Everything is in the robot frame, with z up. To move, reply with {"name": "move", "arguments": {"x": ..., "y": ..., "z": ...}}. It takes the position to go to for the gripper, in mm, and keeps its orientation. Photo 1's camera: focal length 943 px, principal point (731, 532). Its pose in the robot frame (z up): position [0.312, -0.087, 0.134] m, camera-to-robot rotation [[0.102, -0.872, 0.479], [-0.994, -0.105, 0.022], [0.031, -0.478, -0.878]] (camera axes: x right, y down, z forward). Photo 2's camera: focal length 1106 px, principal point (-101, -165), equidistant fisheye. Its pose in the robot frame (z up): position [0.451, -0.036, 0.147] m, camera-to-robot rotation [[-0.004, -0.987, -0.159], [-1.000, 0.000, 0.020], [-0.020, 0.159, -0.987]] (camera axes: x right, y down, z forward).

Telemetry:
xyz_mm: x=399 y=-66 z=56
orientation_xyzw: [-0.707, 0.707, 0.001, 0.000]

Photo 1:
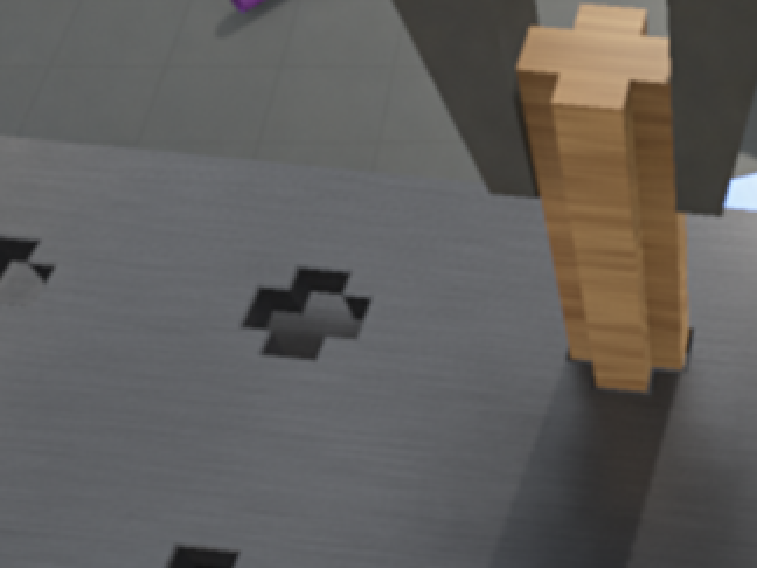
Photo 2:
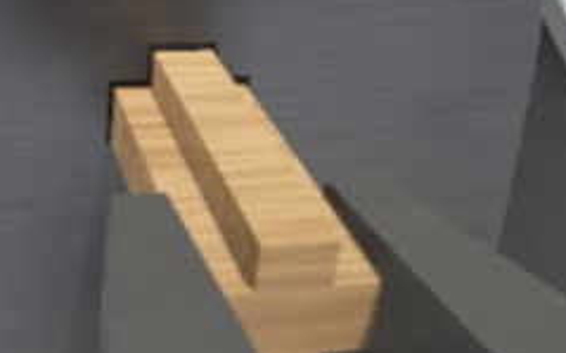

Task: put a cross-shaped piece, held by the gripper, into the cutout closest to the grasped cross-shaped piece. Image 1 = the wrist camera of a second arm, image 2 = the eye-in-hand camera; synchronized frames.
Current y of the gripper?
-66 mm
